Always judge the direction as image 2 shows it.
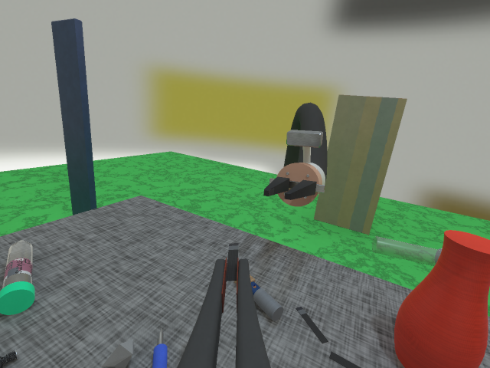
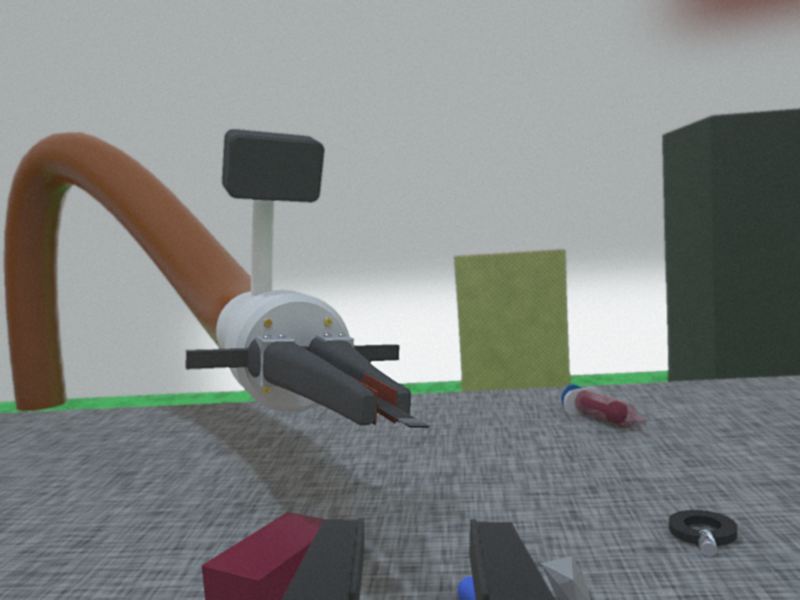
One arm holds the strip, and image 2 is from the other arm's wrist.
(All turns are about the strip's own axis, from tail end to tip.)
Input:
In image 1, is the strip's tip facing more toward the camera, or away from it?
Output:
Away
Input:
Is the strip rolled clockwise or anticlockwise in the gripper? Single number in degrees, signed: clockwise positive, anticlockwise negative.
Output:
4
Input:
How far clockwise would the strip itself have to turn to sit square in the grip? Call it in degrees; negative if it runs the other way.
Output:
-4
